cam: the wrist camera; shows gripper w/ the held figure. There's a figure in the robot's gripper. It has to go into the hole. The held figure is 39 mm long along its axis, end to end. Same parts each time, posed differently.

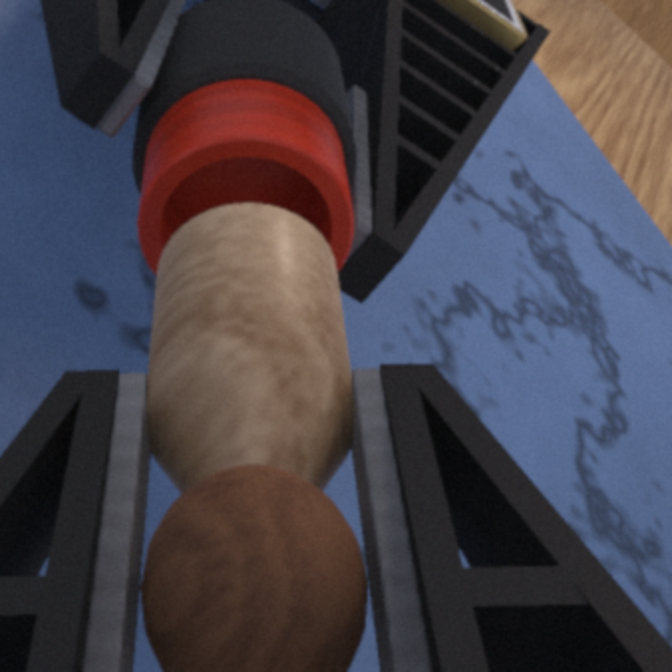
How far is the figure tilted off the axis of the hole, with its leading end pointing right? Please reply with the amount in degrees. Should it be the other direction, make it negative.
0
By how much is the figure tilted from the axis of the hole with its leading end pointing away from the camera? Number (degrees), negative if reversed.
0
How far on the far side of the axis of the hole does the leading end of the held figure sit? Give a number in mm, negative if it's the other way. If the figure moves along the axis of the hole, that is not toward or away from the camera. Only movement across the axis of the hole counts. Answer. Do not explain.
0
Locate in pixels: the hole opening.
[245, 230]

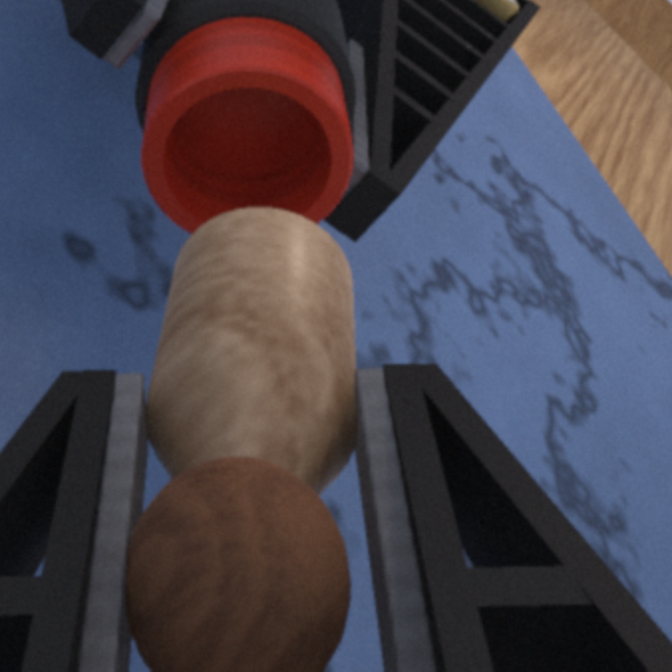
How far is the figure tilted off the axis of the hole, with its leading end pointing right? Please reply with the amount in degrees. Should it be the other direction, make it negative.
5
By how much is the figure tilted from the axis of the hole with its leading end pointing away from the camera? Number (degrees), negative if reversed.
3
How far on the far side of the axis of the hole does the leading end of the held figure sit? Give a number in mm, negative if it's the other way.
6
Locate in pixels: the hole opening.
[247, 162]

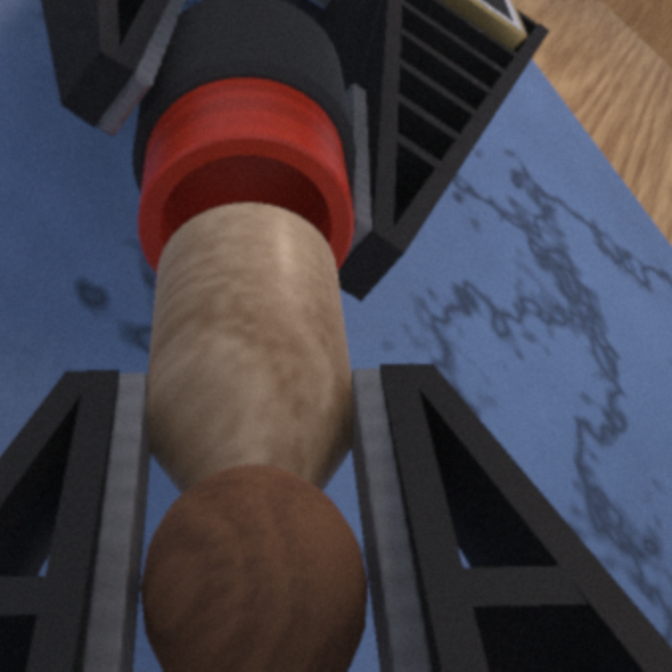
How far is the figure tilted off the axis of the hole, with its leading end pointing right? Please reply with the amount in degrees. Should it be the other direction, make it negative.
0
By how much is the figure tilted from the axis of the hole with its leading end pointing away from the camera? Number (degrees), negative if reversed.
0
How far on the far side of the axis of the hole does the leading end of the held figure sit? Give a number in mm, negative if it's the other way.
0
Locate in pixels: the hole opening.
[245, 228]

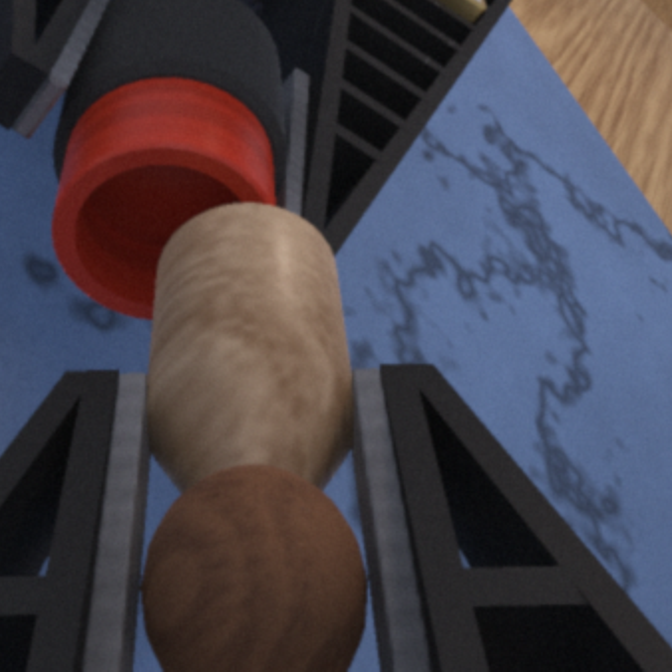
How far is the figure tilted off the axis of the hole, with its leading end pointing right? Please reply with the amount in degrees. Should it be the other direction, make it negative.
0
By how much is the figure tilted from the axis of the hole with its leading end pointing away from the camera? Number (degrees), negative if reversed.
4
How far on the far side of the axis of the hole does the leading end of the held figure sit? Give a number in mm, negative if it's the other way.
1
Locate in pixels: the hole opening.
[164, 238]

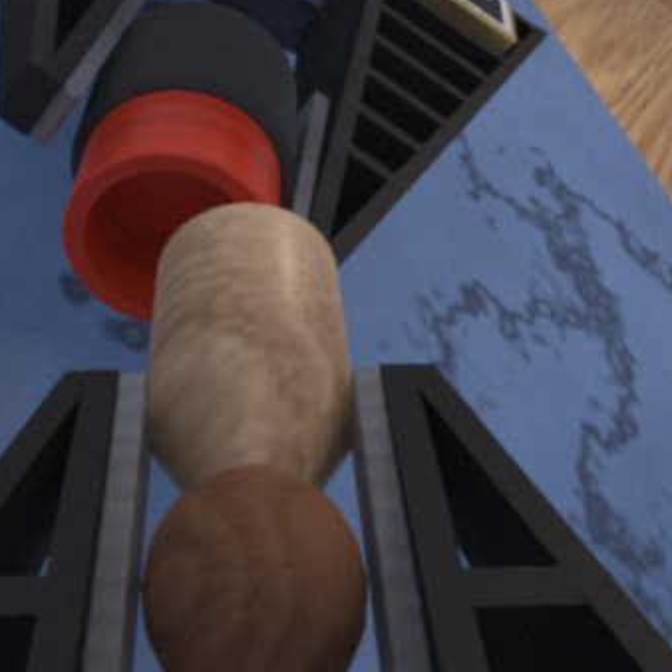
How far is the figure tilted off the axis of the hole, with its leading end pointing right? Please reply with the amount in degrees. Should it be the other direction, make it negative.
-4
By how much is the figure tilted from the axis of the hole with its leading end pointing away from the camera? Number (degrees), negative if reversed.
2
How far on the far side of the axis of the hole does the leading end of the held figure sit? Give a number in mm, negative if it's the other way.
-2
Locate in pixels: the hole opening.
[168, 243]

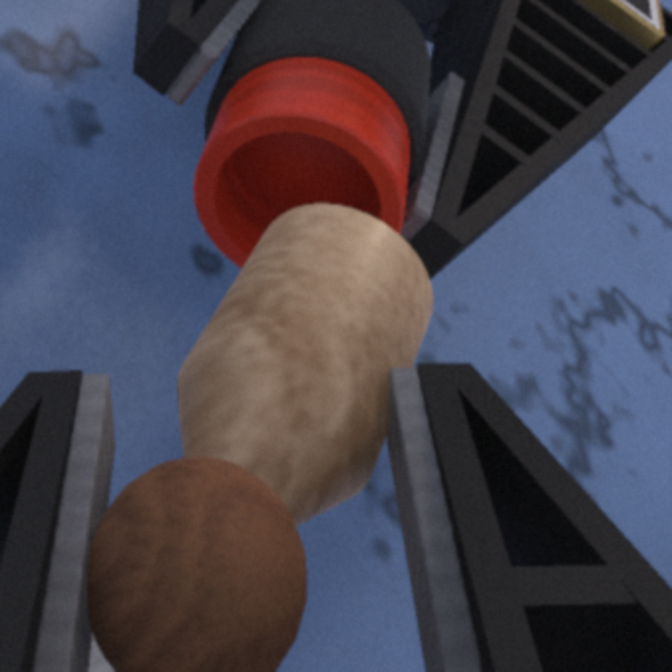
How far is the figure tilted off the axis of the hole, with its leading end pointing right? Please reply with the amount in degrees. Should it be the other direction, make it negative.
12
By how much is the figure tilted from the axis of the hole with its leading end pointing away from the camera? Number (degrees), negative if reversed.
-3
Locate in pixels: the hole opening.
[296, 205]

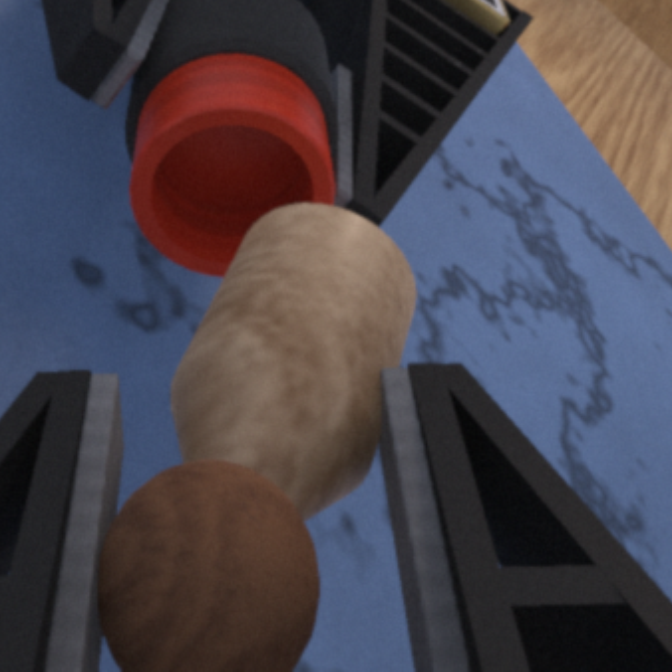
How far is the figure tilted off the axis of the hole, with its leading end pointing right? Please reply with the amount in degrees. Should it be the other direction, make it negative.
19
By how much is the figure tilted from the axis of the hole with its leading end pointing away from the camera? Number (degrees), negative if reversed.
0
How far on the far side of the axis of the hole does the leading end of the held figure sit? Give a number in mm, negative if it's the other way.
0
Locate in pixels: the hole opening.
[232, 195]

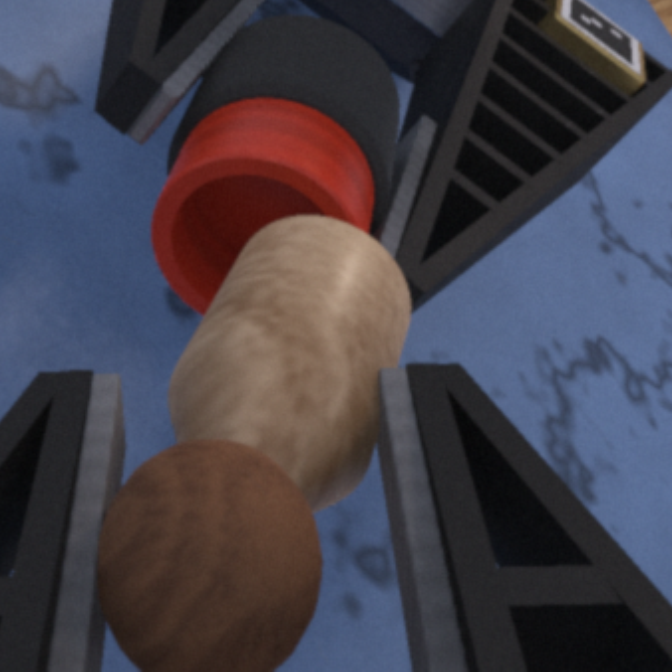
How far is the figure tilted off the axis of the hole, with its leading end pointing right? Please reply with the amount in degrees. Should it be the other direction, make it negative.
7
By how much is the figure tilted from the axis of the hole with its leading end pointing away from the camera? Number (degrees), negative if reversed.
3
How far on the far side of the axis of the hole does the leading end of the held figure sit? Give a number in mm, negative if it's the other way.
-2
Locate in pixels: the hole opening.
[254, 249]
